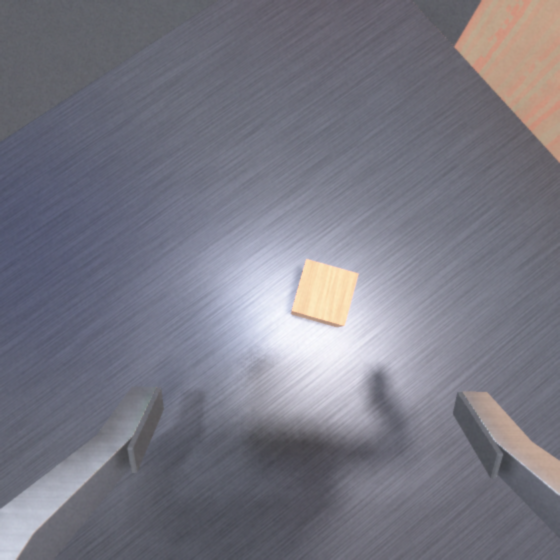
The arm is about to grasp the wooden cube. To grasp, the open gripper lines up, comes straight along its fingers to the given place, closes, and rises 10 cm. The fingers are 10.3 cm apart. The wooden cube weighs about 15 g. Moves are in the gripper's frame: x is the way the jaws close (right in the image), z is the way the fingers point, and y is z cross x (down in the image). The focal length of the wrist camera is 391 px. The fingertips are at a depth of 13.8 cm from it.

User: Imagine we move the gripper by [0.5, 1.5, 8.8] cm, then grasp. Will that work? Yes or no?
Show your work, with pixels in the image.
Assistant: Open fingertips: [217, 321] and [395, 324]
Their height above the table: 0.9 cm
Way in: clear.
The fingers overlap it by 1.3 cm from their tips.
They meet a corner or a slope.
That's too steep for friction to hold.
Answer: No
